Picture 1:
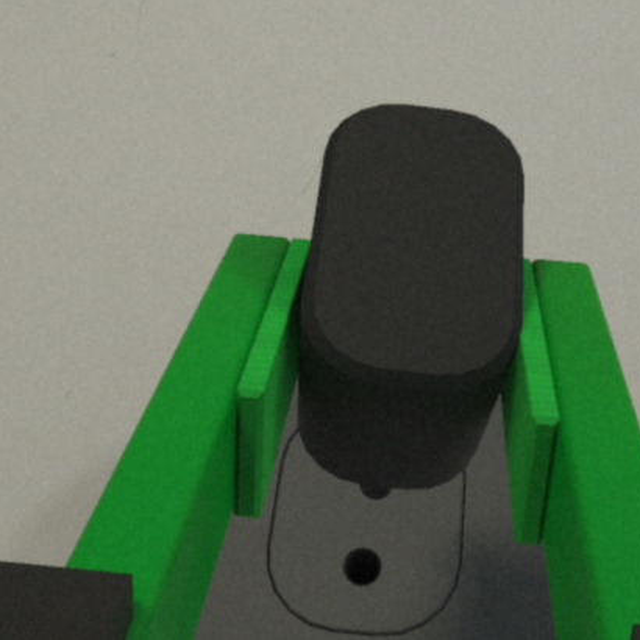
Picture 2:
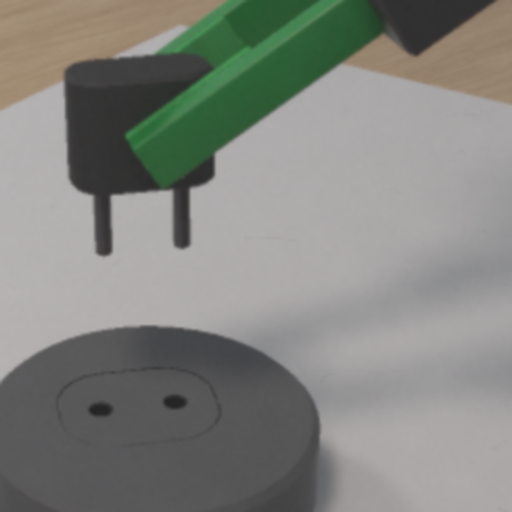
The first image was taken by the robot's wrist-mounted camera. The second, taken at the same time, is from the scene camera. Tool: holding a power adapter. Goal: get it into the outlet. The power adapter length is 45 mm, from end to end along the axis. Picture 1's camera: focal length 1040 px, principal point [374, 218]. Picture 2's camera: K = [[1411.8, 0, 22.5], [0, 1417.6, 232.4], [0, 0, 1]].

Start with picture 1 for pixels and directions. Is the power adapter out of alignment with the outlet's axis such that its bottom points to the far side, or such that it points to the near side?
Far side
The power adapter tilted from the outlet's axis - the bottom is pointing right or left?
Left
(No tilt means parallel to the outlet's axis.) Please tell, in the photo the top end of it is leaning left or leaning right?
right
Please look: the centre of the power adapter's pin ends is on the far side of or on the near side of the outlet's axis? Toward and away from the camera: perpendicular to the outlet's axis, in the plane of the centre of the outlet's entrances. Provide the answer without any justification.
Near side
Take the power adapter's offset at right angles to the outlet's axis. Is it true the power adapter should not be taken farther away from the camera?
No
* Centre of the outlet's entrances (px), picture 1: [368, 510]
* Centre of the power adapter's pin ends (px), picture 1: [381, 417]
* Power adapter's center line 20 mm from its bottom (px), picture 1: [395, 347]
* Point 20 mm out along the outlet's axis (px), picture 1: [363, 463]
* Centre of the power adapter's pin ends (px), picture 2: [143, 250]
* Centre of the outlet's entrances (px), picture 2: [138, 405]
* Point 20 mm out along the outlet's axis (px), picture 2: [137, 338]
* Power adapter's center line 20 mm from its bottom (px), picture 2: [141, 171]
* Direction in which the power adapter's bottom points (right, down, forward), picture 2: [0.06, 0.93, 0.37]
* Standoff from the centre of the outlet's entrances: 42.3 mm
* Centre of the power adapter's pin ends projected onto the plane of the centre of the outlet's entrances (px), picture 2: [144, 396]
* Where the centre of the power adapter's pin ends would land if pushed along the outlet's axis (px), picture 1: [389, 526]
